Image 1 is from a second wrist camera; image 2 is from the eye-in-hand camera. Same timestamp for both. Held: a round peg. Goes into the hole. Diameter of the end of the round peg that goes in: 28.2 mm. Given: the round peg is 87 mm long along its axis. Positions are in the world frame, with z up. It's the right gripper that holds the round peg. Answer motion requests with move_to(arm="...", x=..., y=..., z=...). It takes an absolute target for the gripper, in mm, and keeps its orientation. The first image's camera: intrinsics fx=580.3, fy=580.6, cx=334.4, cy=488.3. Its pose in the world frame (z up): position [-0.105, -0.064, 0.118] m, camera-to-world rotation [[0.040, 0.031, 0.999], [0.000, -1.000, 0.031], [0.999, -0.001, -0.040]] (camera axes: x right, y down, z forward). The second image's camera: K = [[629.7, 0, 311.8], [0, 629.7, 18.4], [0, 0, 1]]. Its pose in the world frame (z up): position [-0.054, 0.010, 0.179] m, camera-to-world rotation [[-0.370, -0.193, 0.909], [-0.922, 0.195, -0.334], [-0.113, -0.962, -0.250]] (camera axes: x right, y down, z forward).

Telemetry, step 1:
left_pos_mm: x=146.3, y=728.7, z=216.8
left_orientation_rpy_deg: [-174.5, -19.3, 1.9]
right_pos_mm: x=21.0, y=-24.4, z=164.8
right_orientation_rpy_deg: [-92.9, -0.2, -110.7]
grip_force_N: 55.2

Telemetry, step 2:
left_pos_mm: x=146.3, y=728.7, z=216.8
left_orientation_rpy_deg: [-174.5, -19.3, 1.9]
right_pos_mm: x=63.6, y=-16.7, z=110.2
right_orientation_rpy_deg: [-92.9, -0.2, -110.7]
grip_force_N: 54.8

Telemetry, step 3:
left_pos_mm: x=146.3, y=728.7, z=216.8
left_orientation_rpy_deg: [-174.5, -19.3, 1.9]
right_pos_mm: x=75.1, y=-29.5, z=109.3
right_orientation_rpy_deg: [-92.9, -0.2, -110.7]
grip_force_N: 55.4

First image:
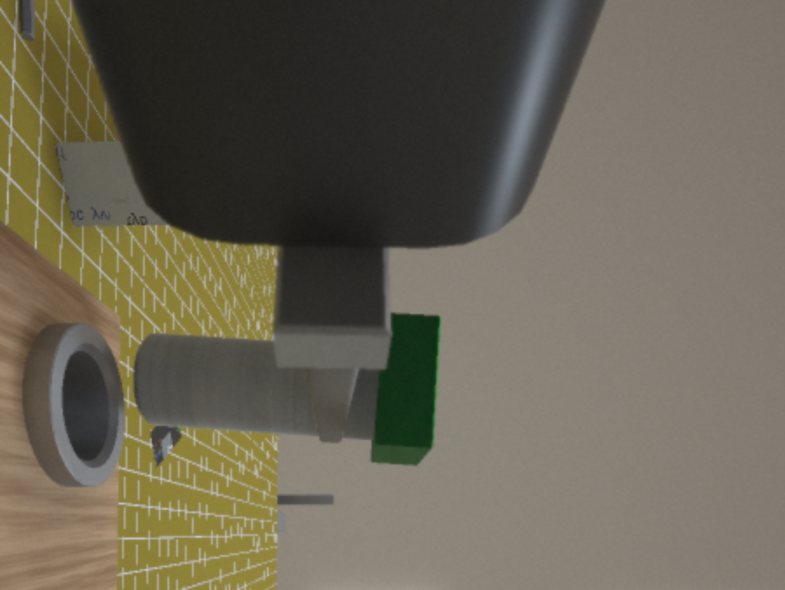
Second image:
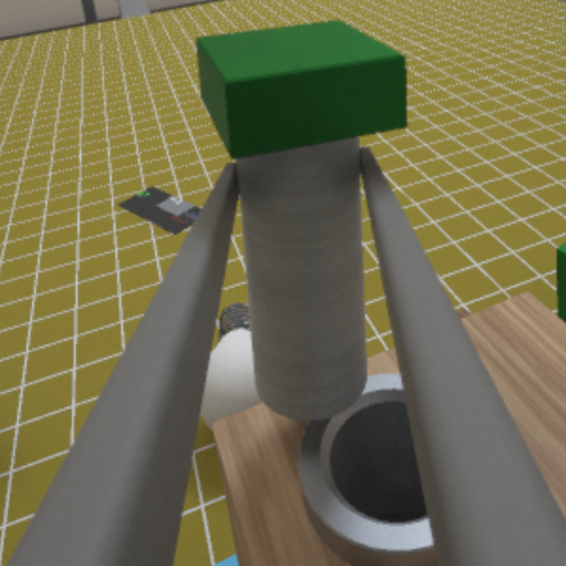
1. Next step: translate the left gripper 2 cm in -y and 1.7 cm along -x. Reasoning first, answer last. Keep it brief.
Now at x=146.3, y=728.7, z=216.8
Move by x=-17.0, y=-20.0, z=0.0
x: 146.3 - 17.0 = 129.3
y: 728.7 - 20.0 = 708.7
z: 216.8 + 0.0 = 216.8
=> move_to(arm="left", x=129.3, y=708.7, z=216.8)
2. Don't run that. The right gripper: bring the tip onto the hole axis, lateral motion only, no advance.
move_to(arm="right", x=55.6, y=-41.3, z=109.3)
